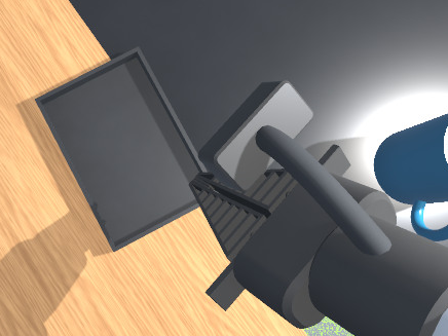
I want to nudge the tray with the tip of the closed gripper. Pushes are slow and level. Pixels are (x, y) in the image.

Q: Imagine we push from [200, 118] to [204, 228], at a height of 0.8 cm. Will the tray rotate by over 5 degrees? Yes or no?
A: Yes
